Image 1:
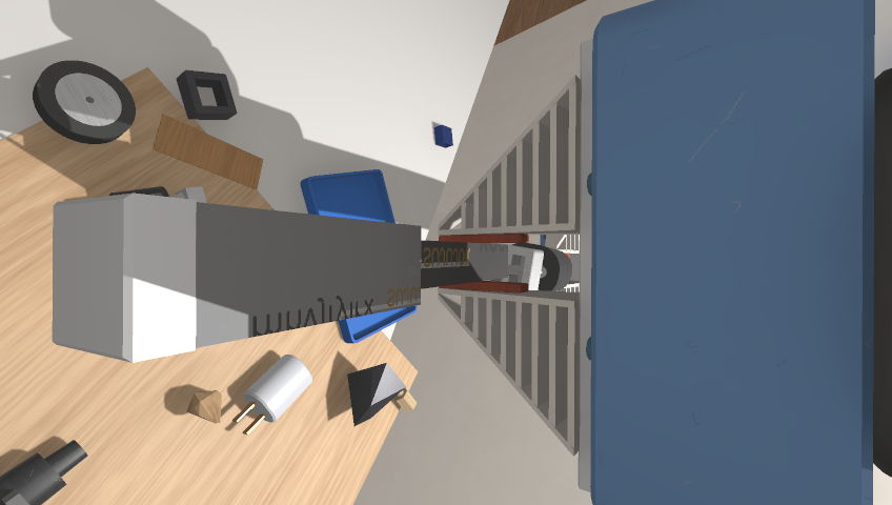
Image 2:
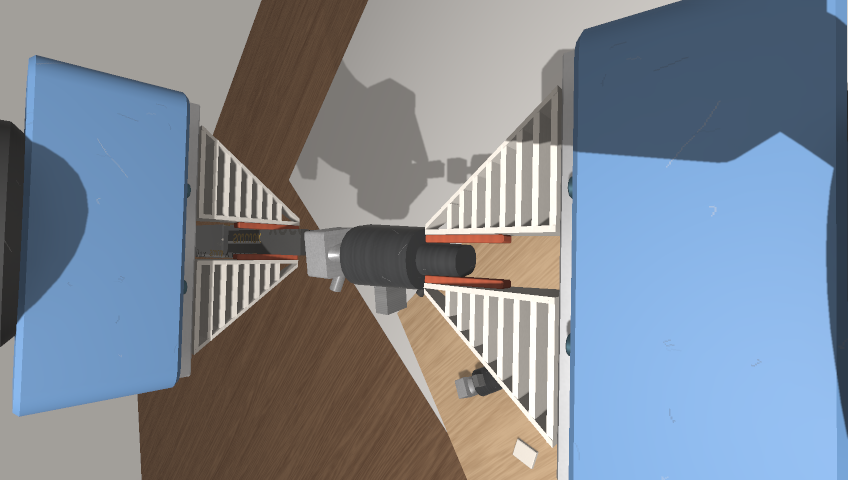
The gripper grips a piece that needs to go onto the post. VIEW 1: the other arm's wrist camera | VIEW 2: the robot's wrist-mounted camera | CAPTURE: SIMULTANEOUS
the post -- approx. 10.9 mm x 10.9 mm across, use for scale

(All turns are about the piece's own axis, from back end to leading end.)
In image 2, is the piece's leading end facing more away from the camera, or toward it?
Away

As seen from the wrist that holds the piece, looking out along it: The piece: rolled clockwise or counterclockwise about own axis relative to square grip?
Counterclockwise

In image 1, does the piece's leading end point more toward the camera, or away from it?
Toward

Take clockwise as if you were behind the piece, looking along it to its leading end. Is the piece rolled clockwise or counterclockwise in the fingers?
Counterclockwise

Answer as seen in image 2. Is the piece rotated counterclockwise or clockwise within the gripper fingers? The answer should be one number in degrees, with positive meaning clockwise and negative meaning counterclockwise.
-9.1
